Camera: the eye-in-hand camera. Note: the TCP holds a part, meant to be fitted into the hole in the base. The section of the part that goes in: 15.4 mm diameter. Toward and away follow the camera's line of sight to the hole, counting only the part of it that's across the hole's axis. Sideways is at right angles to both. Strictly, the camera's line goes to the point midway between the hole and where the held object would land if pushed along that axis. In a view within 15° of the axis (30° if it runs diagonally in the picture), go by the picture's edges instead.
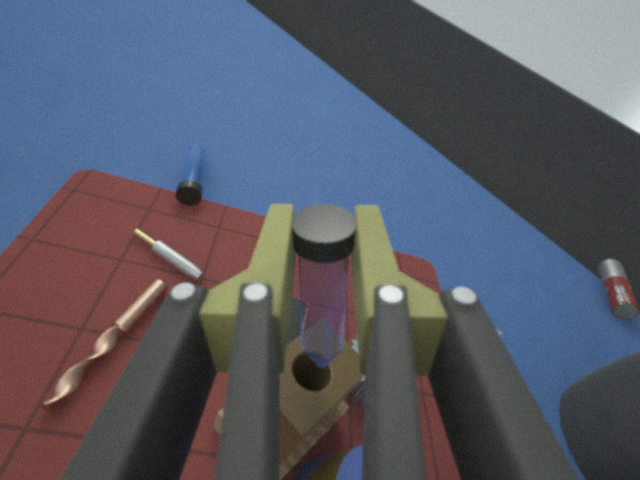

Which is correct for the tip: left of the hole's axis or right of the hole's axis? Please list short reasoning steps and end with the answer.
Tip at [322, 363], hole at [312, 370]
Gap along the axis ≈ 8.4 mm
Pushed straight in, it lands at [315, 373]
Its miss has a component of 4.2 px right
Scale that way ≈ 2.48 px/mm
Offset = 4.2 / 2.48 = 1.7 mm
So: right

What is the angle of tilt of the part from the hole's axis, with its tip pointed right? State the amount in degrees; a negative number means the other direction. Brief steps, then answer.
Tip at [322, 363]
50 mm back along its center line: [323, 271]
If it were straight, that would be at [374, 287]
The difference has a component of 51.1 px left
At about 3.22 px/mm, that's 51.1 / 3.22 = 15.9 mm
Its upper end leans asin(15.9 / 50) = 19° that way, so its tip points right
So: 19

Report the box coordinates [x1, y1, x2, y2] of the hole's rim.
[293, 351, 331, 390]

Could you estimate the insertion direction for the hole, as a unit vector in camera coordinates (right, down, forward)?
[-0.32, 0.69, 0.65]

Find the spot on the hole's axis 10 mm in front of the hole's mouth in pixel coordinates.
[320, 358]

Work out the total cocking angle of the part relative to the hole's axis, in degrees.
19
